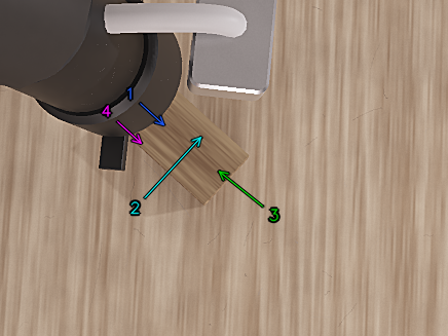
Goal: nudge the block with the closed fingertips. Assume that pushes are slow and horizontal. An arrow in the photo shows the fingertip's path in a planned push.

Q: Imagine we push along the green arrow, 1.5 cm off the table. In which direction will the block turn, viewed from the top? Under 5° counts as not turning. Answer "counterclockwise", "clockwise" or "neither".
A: neither
